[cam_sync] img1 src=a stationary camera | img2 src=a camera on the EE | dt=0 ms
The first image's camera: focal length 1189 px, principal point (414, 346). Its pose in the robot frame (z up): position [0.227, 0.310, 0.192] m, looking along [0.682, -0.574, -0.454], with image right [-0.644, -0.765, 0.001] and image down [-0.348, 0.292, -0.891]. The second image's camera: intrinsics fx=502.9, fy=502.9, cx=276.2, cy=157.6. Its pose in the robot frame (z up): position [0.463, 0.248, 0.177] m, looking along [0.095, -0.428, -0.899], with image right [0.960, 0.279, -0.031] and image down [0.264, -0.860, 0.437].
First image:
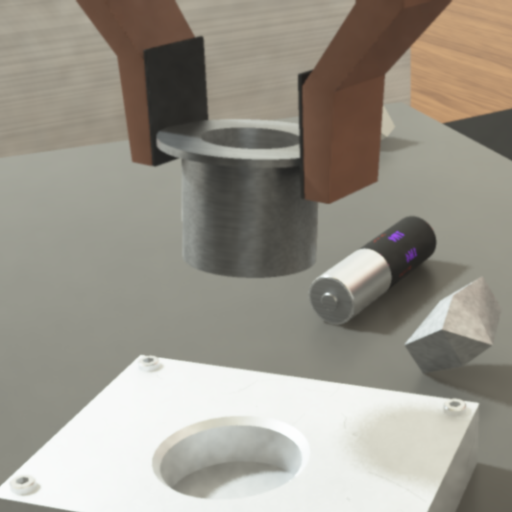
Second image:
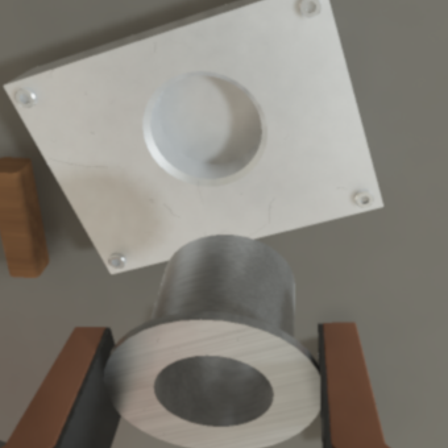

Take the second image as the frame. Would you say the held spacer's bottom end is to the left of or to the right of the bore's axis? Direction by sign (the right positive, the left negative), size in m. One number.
0.0182
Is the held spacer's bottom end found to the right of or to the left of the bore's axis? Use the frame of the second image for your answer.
Right
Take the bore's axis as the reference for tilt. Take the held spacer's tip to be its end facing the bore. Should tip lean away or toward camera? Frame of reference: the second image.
away
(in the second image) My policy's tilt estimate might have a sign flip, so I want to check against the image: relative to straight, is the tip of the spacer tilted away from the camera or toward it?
The tip is tilted toward the camera.
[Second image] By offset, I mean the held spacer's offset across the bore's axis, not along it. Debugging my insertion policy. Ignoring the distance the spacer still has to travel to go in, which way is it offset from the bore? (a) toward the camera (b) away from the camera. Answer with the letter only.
b
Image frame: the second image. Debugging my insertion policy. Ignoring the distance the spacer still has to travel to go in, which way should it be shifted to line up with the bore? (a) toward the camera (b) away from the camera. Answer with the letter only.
a
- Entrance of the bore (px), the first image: (231, 455)
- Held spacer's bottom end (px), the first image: (250, 256)
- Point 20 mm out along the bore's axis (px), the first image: (225, 386)
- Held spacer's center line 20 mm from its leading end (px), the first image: (251, 181)
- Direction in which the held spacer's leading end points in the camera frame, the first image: [-0.06, 0.93, 0.37]
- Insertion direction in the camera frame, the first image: [0.00, 0.89, 0.45]
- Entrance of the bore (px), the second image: (205, 132)
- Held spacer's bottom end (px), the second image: (229, 284)
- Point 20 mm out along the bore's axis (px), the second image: (194, 159)
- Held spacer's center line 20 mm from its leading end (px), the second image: (220, 348)
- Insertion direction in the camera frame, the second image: [0.03, -0.44, 0.90]
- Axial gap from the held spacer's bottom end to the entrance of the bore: 0.0431 m
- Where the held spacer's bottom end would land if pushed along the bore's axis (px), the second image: (244, 200)
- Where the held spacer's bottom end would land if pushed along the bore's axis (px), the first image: (259, 401)
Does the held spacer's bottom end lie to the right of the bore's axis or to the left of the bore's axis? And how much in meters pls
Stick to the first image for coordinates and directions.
0.0085 m right
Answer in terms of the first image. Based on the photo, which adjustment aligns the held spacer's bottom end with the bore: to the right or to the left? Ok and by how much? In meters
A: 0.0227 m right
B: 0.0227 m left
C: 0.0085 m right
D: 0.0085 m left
D
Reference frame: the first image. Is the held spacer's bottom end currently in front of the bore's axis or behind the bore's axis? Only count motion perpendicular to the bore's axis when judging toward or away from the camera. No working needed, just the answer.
Behind
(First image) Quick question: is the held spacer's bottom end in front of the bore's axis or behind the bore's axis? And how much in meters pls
0.0263 m behind
